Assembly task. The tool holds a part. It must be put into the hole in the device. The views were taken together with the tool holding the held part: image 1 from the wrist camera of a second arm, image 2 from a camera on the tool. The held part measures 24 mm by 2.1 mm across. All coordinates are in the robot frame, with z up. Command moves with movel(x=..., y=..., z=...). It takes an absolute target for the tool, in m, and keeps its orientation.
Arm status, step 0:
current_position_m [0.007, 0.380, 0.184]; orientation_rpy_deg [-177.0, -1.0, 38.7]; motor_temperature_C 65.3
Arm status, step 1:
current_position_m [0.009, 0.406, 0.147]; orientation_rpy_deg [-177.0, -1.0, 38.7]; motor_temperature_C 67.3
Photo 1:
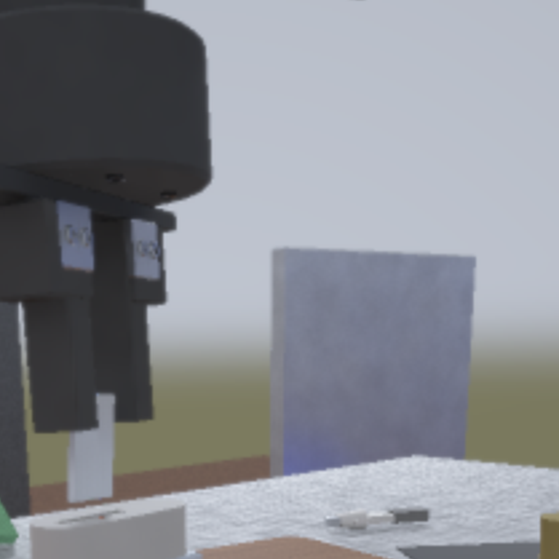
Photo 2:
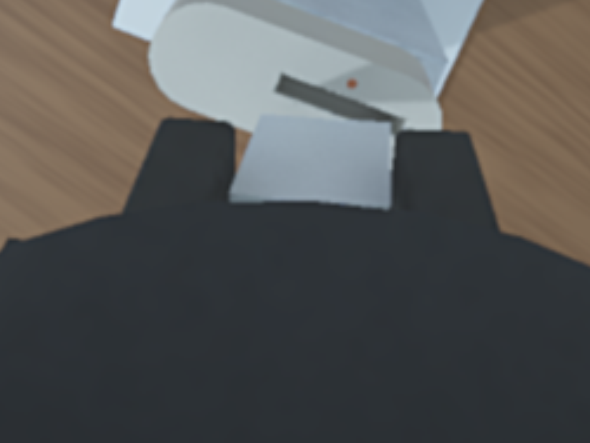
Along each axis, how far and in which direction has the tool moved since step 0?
[0.002, 0.026, -0.037]
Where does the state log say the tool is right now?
[0.009, 0.406, 0.147]
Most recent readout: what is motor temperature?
67.3 C
